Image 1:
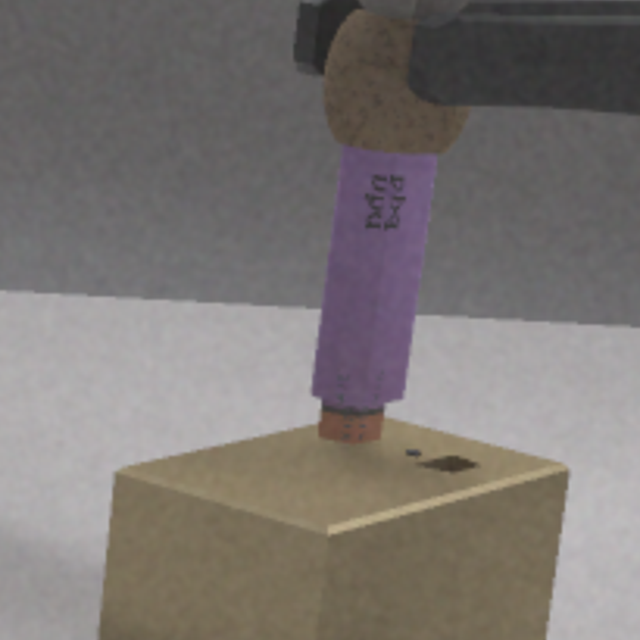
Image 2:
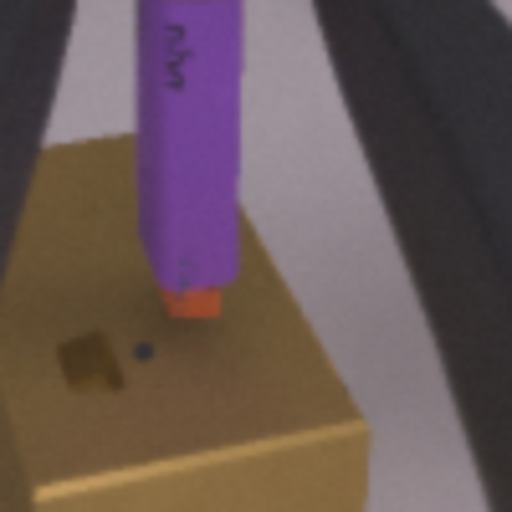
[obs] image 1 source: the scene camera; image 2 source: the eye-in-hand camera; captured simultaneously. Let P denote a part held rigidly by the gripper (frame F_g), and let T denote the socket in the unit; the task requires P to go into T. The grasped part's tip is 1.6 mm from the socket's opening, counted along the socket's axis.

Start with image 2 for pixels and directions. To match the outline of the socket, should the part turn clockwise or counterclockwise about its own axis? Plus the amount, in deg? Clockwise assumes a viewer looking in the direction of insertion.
1.6° counterclockwise

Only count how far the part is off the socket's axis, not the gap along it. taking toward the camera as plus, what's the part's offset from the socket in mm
-8.1 mm

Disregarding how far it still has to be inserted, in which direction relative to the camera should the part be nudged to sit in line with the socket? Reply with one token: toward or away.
toward

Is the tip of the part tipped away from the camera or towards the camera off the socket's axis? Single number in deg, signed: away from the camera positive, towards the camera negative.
1.2
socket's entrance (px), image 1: x=450, y=464
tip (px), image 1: x=351, y=437
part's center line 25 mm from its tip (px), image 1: x=378, y=238
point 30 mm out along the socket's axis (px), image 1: x=481, y=223
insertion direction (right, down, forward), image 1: [-0.08, 0.96, 0.26]
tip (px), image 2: x=185, y=293
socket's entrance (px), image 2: x=88, y=364
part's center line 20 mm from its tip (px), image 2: x=187, y=119
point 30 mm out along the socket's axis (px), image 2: x=81, y=83
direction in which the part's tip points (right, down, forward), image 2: [0.00, 0.92, 0.40]
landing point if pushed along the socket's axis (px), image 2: x=185, y=307
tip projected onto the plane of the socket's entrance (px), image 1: x=350, y=450
